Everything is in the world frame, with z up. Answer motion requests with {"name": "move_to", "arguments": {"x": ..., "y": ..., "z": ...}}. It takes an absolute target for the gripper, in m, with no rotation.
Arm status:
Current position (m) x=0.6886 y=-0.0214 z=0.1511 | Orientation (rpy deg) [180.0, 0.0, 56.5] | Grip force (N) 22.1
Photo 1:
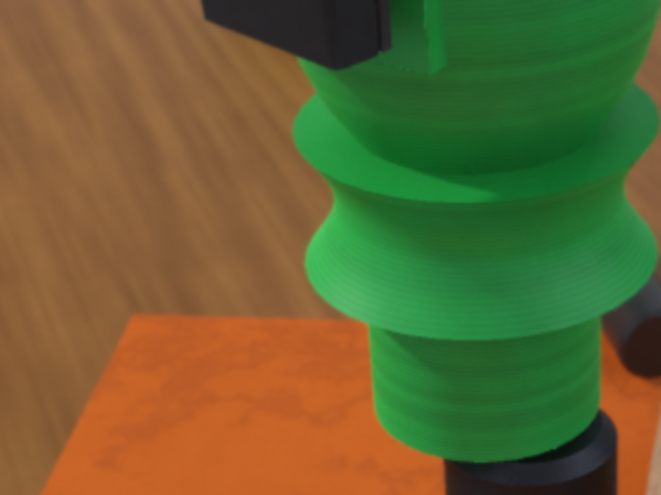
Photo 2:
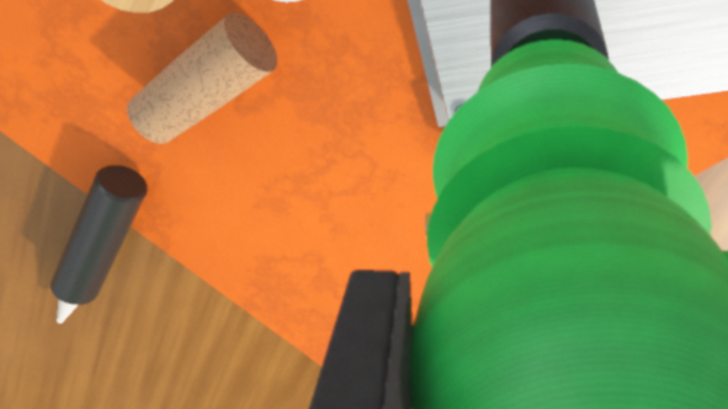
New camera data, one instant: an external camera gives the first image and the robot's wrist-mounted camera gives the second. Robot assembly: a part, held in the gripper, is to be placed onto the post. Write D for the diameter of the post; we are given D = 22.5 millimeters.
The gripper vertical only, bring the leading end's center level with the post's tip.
{"name": "move_to", "arguments": {"x": 0.6886, "y": -0.0214, "z": 0.1505}}

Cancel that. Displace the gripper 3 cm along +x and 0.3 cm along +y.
{"name": "move_to", "arguments": {"x": 0.7186, "y": -0.0184, "z": 0.1511}}
